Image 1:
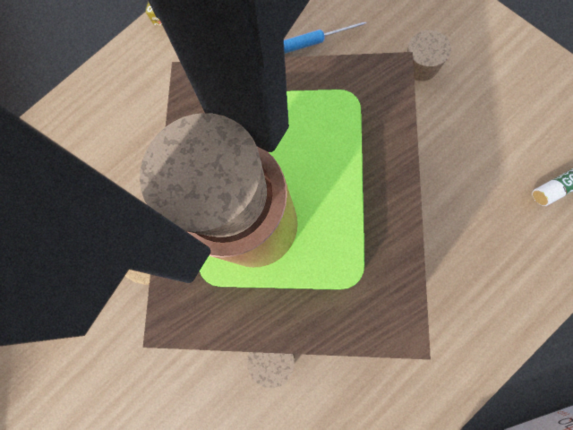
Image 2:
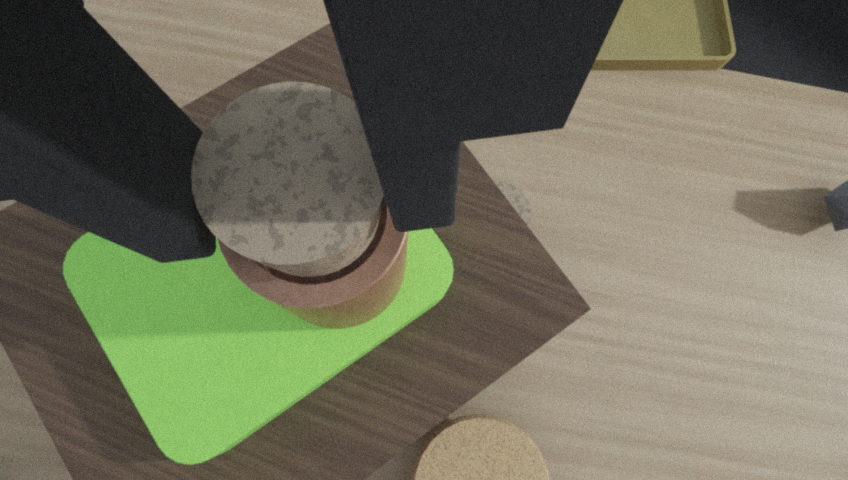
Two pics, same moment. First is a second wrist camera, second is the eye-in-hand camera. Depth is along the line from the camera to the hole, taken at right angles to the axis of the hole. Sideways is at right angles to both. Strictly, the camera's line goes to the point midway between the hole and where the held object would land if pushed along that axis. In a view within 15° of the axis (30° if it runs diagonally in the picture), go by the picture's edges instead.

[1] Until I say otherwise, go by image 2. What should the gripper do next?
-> It's lined up and straight, so slide it straight in.

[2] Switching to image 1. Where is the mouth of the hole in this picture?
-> (225, 195)

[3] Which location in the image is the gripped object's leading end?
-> (223, 193)

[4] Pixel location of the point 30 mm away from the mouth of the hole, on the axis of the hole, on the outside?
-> (192, 163)

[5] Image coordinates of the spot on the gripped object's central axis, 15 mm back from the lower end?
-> (208, 179)

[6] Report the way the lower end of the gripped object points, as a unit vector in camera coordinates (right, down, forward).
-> [0.10, 0.21, 0.97]

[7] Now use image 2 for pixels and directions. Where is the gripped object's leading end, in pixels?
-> (311, 208)

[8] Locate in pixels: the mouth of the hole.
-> (312, 210)

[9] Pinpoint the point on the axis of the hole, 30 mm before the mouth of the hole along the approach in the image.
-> (283, 156)

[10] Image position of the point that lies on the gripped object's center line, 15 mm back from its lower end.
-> (298, 185)

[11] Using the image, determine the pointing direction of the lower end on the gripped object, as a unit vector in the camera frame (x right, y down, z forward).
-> [-0.04, 0.24, 0.97]

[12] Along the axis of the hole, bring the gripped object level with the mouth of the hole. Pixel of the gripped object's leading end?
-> (312, 211)

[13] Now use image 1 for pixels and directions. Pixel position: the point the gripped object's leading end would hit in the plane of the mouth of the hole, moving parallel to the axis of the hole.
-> (224, 195)
